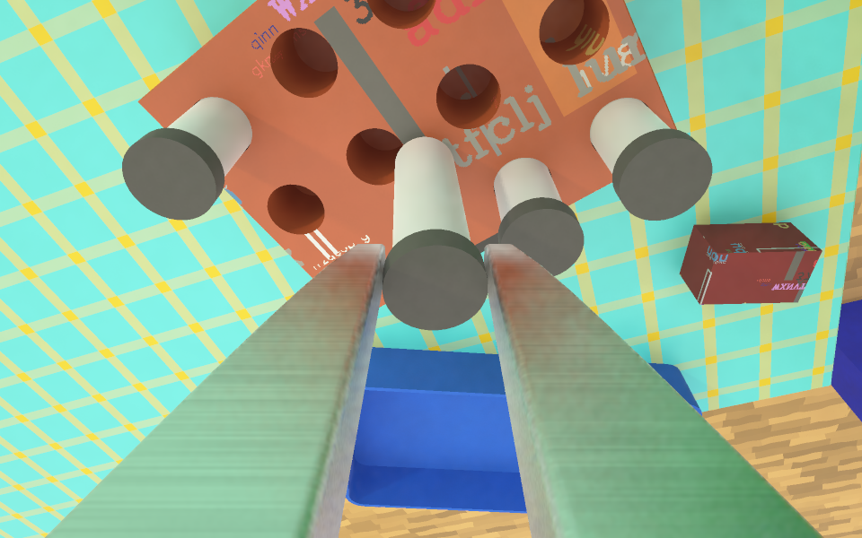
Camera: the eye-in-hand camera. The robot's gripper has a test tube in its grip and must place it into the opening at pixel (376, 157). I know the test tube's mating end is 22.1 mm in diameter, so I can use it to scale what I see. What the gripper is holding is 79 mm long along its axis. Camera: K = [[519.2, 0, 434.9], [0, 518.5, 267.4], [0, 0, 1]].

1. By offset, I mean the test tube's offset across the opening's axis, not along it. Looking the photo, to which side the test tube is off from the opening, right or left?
Right
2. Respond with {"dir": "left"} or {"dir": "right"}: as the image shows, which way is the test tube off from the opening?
{"dir": "right"}
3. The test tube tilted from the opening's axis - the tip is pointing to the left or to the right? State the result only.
left
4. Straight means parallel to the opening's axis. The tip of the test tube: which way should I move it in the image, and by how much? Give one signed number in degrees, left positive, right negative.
-3°
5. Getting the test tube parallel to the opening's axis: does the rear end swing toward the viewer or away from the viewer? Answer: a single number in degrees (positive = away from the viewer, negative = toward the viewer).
1
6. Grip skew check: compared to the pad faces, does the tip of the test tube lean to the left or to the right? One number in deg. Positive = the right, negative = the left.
-3
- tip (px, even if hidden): (424, 164)
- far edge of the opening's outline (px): (373, 184)
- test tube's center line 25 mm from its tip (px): (427, 194)
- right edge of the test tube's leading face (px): (450, 167)
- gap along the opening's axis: 2 mm
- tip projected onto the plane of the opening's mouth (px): (424, 162)
